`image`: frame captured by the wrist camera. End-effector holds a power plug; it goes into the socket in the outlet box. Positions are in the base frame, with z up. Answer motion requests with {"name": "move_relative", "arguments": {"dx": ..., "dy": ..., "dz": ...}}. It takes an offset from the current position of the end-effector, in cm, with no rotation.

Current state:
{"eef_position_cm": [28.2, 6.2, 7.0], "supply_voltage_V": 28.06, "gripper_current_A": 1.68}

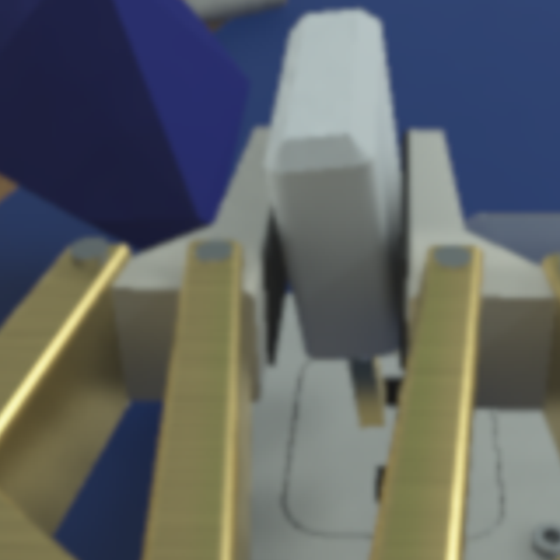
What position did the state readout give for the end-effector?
[28.2, 6.2, 7.0]
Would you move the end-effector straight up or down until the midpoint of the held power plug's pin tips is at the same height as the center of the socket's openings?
{"name": "move_relative", "arguments": {"dx": 0.0, "dy": 0.0, "dz": -1.3}}
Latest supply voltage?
28.06 V
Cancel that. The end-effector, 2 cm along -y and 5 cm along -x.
{"name": "move_relative", "arguments": {"dx": -5.0, "dy": -2.0, "dz": 0.0}}
